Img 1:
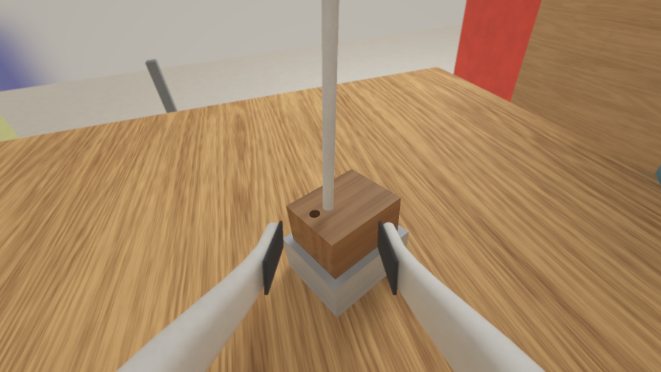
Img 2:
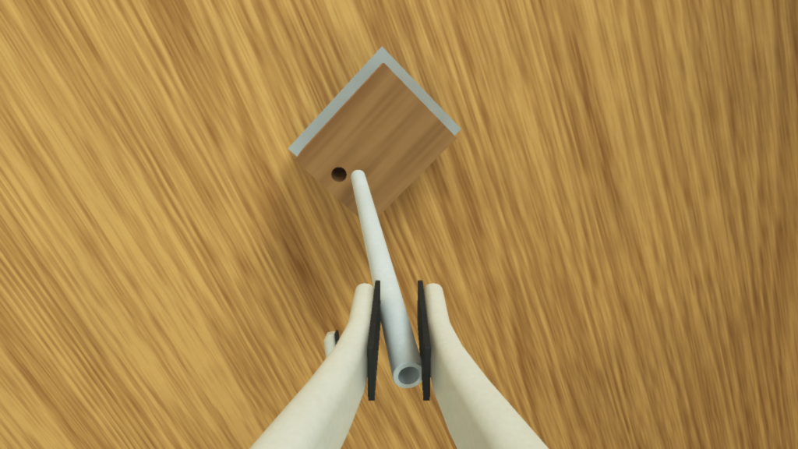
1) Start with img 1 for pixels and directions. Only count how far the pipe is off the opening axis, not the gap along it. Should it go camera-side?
No.
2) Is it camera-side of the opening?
Yes.
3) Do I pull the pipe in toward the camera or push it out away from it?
Push it out away from the camera, 1 mm.
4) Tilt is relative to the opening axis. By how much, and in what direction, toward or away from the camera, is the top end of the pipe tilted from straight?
5° toward the camera
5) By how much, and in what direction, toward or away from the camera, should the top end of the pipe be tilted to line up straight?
5° away from the camera
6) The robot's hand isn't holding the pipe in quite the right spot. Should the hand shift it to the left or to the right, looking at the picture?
It should shift it to the left.
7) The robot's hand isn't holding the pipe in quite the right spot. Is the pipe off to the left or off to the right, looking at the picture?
It's off to the right.
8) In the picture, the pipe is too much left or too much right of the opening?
Too much right
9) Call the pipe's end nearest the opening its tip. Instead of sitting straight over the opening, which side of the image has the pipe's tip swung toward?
Left
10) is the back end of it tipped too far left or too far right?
right
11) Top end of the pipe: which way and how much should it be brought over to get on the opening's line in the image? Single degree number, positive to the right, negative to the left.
-4°
